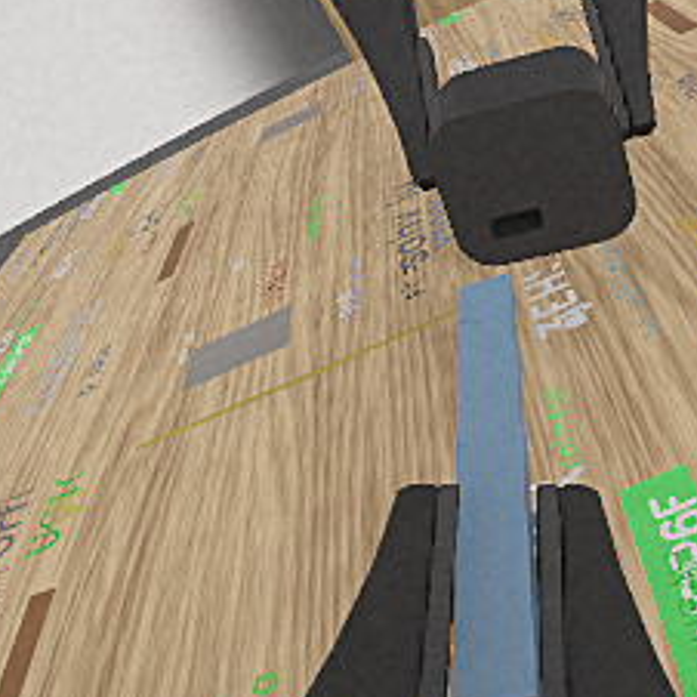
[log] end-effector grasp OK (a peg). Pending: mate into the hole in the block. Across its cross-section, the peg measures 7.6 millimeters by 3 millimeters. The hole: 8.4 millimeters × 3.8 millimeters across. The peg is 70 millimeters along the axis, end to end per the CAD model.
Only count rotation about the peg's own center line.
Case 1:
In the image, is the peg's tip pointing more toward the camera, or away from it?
away

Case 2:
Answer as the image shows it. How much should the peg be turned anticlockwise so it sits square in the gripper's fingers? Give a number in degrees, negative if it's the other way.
-19

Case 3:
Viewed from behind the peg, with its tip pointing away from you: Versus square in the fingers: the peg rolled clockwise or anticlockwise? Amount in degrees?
anticlockwise, 19°
